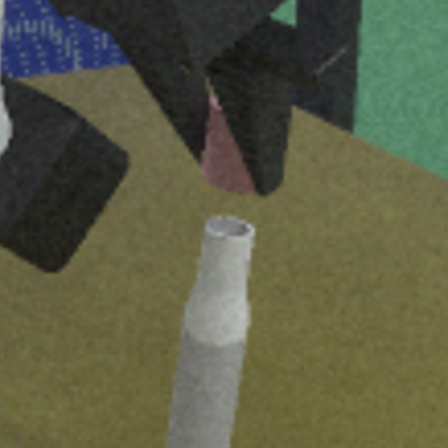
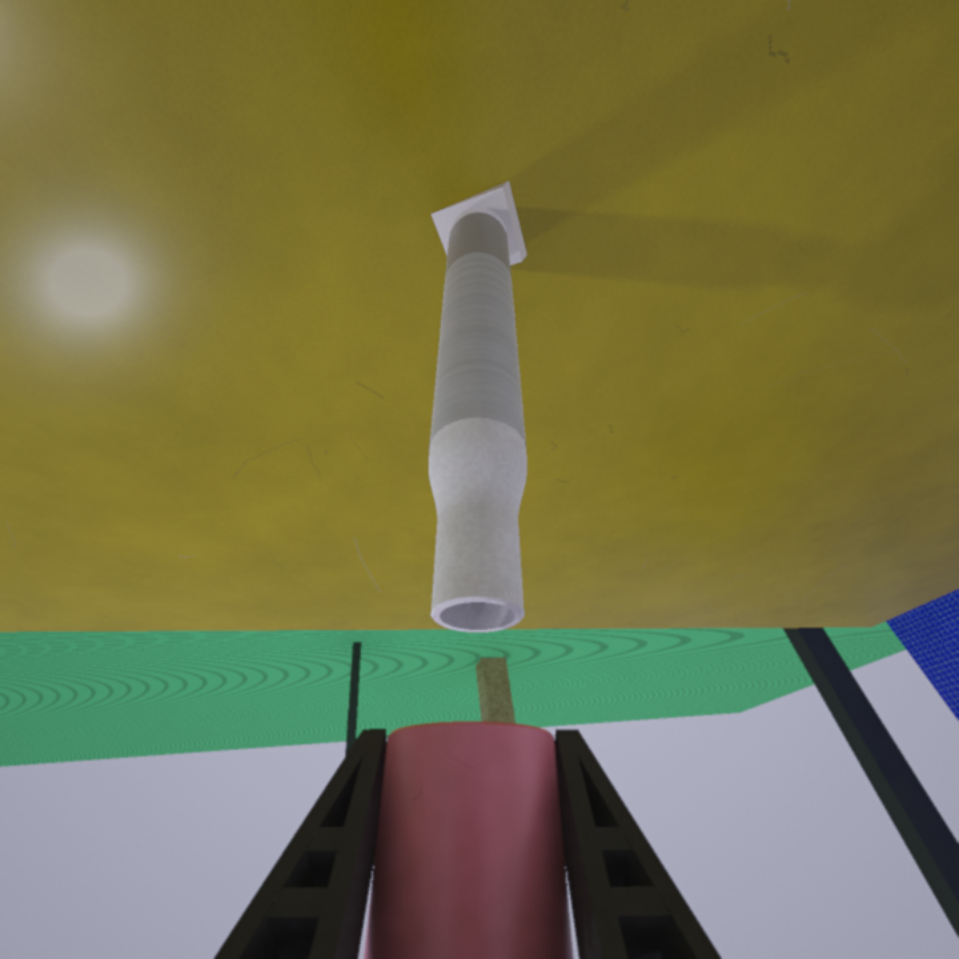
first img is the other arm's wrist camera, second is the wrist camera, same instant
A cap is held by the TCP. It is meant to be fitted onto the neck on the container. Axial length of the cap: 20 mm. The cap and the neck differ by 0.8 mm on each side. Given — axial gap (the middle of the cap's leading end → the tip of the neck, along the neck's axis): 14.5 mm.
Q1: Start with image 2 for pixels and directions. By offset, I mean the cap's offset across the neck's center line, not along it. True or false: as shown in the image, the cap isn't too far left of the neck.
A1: False
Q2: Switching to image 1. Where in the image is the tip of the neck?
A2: (229, 227)
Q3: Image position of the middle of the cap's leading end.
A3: (239, 178)
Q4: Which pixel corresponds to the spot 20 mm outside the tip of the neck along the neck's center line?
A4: (239, 157)
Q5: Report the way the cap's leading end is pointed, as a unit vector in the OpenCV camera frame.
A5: [-0.12, 0.91, 0.40]
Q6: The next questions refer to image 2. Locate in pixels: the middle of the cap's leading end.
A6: (470, 735)
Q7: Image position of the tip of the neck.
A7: (477, 617)
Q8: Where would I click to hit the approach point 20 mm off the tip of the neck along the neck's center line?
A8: (477, 792)
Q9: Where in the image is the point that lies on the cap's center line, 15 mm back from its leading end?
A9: (469, 909)
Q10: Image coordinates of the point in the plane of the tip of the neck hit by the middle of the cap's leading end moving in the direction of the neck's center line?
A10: (472, 617)
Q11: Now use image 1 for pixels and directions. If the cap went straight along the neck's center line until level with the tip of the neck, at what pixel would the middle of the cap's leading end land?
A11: (231, 228)
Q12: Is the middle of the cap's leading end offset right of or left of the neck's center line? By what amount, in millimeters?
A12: right, 0.6 mm
